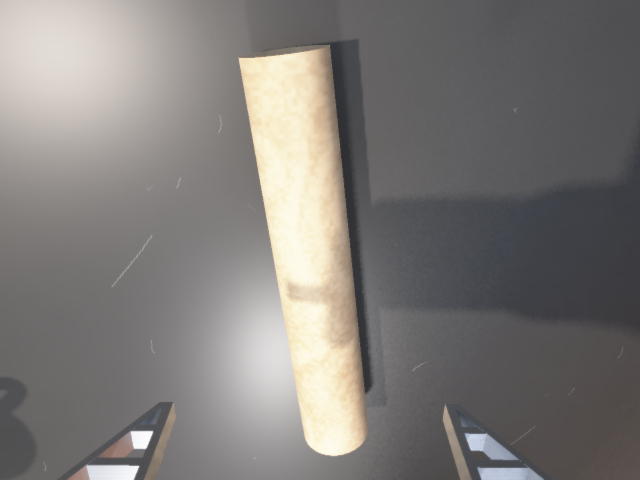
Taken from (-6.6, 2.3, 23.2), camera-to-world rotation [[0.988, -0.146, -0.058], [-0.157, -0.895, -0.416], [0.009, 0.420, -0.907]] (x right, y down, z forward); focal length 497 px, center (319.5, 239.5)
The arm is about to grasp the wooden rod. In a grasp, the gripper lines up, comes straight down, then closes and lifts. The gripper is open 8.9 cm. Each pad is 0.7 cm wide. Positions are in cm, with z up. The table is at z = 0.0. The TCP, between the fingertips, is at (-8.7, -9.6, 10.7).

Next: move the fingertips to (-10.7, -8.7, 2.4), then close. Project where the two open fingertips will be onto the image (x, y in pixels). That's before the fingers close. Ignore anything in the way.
(173, 273) and (360, 275)

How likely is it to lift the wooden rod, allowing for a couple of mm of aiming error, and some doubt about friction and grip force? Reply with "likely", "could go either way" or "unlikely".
could go either way

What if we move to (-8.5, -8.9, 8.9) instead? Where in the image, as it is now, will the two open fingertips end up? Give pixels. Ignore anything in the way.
(187, 357) and (436, 359)

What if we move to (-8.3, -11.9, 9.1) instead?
(214, 424) and (450, 425)

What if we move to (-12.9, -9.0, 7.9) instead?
(83, 357) and (317, 359)

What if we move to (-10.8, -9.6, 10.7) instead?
(113, 417) and (381, 419)

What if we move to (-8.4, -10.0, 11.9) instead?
(178, 447) and (463, 449)

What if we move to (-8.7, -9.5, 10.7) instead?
(173, 407) and (443, 409)

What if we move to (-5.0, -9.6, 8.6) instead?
(290, 355) and (534, 357)
